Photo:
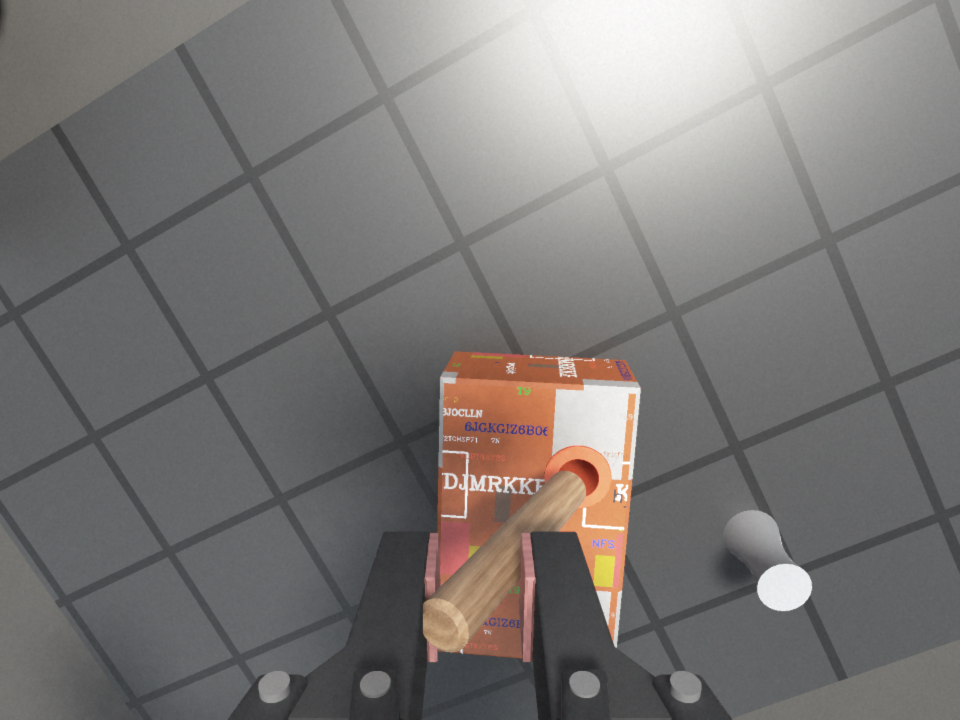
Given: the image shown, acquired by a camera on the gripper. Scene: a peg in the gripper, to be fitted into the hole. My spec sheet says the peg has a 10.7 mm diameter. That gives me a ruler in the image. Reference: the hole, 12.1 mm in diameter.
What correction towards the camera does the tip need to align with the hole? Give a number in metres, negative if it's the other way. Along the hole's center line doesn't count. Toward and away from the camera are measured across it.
-0.0023
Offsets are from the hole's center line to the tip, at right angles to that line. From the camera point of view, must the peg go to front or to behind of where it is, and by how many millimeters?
To behind, 2.3 mm
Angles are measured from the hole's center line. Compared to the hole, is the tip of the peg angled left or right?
Right.
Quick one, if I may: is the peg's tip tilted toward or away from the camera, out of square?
Away
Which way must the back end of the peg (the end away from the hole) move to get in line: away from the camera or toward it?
Away from the camera
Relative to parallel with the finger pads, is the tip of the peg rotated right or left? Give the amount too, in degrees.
Right, 27 degrees
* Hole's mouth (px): (578, 478)
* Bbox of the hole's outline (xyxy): [557, 459, 599, 497]
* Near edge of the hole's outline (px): (575, 459)
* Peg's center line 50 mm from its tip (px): (489, 575)
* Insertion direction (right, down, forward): [0.09, -0.23, 0.97]
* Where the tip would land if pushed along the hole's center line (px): (567, 472)
